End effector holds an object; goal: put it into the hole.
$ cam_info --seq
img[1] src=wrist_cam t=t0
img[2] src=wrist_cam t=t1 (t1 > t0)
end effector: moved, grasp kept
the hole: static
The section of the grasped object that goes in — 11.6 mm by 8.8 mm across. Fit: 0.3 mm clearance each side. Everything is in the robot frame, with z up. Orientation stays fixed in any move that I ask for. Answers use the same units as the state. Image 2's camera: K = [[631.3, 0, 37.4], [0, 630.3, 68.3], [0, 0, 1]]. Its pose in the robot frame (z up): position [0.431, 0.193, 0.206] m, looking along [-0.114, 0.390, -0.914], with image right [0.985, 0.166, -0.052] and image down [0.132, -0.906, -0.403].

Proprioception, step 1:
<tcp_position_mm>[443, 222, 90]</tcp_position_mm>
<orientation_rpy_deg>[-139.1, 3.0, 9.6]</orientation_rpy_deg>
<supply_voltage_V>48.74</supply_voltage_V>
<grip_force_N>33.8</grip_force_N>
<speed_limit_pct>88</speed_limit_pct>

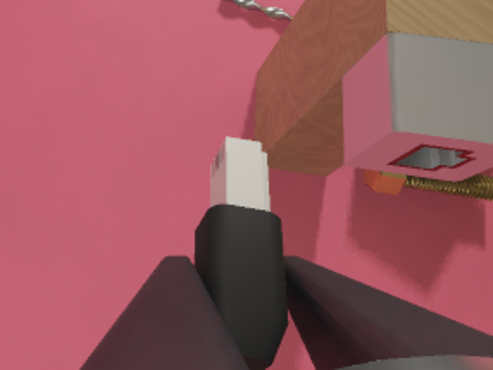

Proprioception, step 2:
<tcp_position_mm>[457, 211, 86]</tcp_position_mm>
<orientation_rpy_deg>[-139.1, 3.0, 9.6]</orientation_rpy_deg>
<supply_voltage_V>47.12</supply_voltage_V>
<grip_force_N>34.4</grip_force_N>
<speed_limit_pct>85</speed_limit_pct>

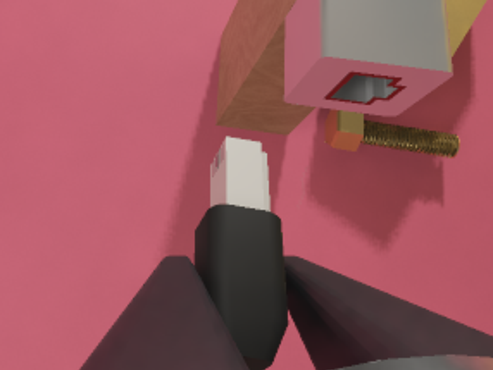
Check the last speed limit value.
85%

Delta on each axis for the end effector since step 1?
[14, -11, -4]

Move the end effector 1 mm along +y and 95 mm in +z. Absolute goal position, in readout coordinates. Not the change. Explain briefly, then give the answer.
Now at [457, 211, 86]
Move by [0, 1, 95]
x: 457 + 0 = 457
y: 211 + 1 = 212
z: 86 + 95 = 181
Final answer: [457, 212, 181]
